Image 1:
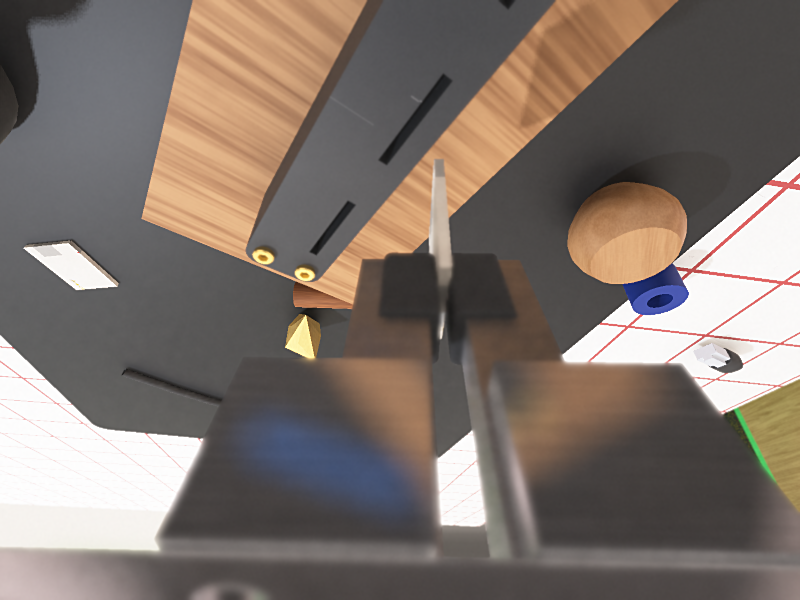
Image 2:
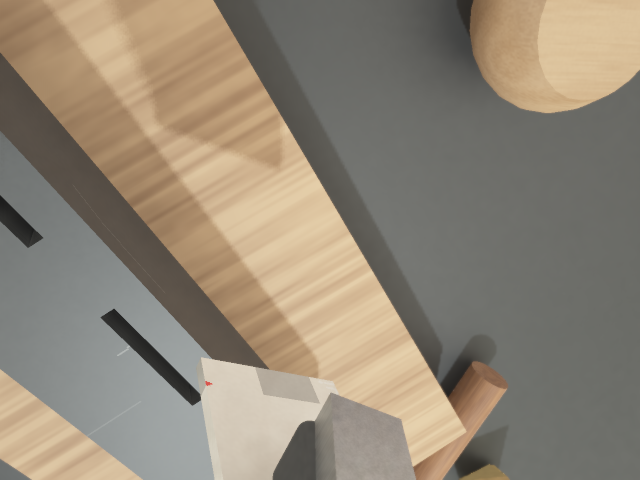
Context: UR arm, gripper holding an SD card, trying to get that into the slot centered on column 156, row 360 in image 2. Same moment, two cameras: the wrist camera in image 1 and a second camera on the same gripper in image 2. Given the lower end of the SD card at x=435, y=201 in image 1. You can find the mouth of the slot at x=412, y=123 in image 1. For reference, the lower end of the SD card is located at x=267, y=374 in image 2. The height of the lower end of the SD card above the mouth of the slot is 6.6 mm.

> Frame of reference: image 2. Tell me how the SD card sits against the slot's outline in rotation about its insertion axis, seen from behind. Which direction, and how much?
Counterclockwise, 36 degrees

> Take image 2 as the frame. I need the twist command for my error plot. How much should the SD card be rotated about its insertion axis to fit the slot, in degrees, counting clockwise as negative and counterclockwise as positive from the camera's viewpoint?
-36°

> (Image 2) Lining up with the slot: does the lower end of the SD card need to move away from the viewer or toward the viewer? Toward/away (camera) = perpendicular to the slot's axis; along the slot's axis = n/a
toward

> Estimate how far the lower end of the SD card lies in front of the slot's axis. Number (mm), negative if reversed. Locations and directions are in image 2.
-3.0
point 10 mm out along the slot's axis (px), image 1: x=412, y=149
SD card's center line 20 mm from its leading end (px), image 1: x=438, y=262
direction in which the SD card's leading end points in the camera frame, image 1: [0.02, -0.80, 0.60]
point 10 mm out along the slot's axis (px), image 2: x=159, y=402
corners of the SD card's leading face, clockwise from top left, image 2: x=200, y=356, x=332, y=380, x=327, y=389, x=195, y=367
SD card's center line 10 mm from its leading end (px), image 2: x=282, y=417
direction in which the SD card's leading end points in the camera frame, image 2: [-0.30, -0.44, 0.85]
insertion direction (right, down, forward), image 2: [-0.30, -0.44, 0.85]
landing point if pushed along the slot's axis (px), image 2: x=259, y=349
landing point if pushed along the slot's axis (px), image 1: x=434, y=184
